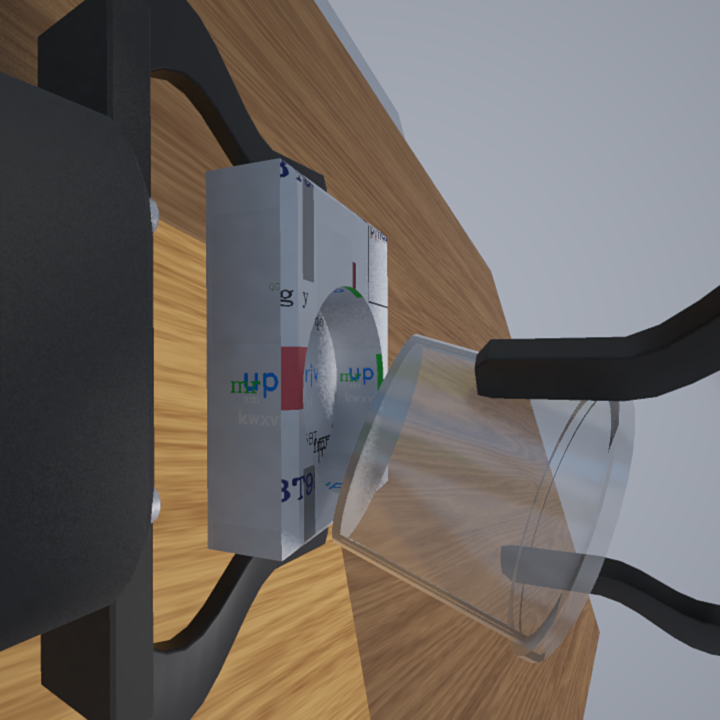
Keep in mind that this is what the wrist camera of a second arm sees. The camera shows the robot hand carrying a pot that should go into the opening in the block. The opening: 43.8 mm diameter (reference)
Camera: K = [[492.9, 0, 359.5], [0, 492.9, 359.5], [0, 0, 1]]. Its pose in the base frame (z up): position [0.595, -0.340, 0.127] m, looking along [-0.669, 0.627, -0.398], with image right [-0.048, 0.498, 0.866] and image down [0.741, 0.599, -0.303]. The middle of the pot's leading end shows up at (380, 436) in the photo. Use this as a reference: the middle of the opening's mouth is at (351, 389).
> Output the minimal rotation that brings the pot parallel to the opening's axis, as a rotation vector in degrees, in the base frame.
[18, -12, -1]

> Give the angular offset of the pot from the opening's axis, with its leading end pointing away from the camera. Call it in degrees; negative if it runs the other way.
-9

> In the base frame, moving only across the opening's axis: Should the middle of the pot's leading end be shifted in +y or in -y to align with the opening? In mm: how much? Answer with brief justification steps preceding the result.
Move down in the image ≈ -9.0 mm, along [0.81, 0.51, -0.29]
Move away from the camera ≈ 14.8 mm, along [-0.56, 0.83, -0.09]
y: -9.0 × 0.51 + 14.8 × 0.83 = 7.7 mm
Final answer: +y, 7.7 mm

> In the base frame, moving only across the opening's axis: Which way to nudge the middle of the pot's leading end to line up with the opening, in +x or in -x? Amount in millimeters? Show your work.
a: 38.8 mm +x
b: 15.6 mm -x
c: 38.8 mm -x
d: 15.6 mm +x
Move down in the image ≈ -9.0 mm, along [0.81, 0.51, -0.29]
Move away from the camera ≈ 14.8 mm, along [-0.56, 0.83, -0.09]
x: -9.0 × 0.81 + 14.8 × -0.56 = -15.6 mm
Final answer: b

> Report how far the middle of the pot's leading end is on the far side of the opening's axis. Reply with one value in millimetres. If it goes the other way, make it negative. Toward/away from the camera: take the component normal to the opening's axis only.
-14.8

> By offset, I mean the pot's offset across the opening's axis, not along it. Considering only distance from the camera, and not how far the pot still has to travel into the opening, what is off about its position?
It is too close to the camera

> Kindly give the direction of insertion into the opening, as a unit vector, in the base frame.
[-0.20, -0.23, -0.95]

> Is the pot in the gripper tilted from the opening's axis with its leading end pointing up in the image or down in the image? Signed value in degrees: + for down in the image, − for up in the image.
-19

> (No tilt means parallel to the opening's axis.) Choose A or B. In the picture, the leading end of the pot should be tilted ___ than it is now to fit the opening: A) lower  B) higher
A

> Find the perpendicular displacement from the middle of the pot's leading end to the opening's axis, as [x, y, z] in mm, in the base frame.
[-15.5, 7.6, 1.3]
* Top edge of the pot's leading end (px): (418, 335)
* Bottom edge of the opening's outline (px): (347, 493)
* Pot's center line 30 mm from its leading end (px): (551, 506)
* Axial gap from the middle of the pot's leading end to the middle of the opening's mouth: 11.9 mm
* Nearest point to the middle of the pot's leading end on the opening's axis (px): (405, 390)
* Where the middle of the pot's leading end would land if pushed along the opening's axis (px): (318, 433)
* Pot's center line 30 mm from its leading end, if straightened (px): (565, 447)
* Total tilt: 21 deg
